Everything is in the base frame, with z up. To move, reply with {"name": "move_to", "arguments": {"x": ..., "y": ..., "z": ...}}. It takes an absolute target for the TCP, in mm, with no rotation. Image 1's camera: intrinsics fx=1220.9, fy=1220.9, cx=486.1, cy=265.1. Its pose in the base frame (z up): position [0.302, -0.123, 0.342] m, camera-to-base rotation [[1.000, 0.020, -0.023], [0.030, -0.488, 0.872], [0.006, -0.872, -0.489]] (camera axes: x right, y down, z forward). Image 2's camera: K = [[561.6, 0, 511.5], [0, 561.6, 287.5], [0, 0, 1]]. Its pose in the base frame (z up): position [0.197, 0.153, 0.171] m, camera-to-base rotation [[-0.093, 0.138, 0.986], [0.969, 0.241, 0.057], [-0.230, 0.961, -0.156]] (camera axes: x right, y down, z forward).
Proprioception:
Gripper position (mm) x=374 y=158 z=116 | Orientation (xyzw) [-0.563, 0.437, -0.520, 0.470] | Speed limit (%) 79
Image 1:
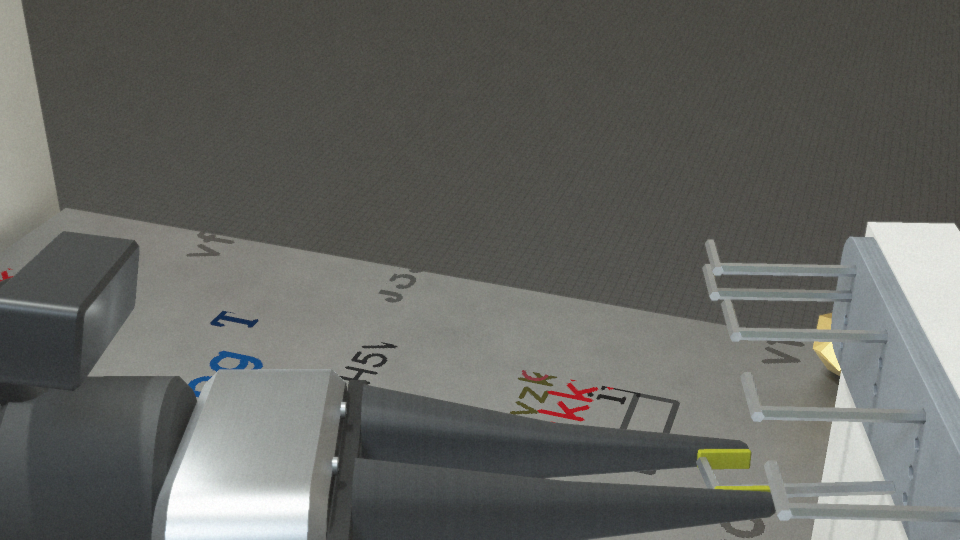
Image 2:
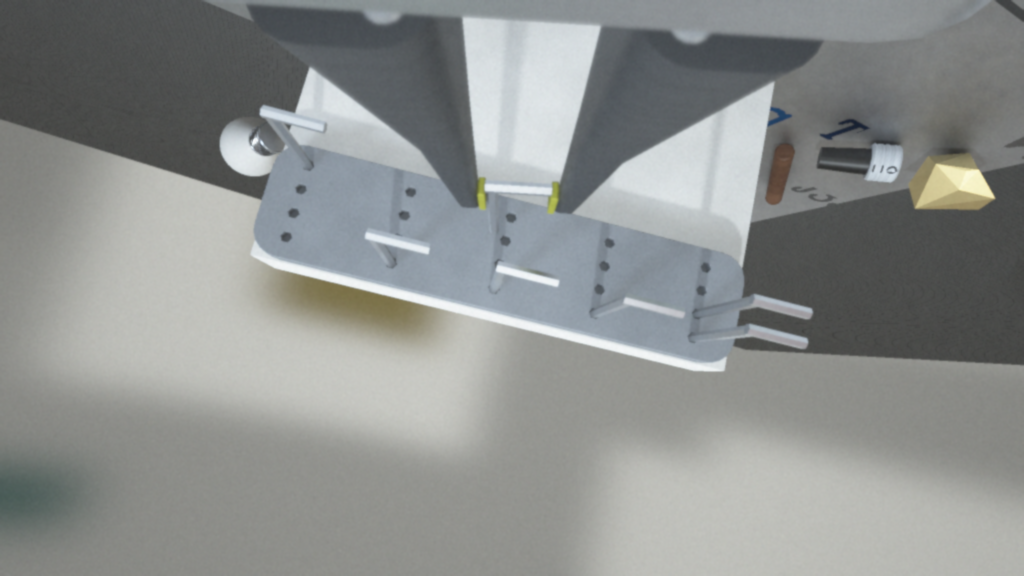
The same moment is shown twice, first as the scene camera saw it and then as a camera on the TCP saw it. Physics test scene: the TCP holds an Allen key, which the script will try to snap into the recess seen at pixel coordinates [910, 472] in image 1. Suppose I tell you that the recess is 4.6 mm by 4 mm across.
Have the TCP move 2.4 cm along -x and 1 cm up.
{"name": "move_to", "arguments": {"x": 350, "y": 158, "z": 126}}
